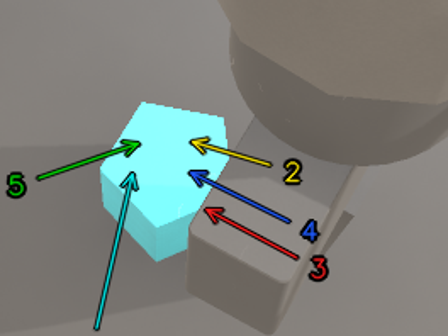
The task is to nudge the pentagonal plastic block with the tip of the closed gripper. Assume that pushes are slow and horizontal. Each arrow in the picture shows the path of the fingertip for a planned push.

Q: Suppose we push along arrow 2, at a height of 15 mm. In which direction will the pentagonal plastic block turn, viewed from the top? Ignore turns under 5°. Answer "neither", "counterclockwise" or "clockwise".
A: counterclockwise
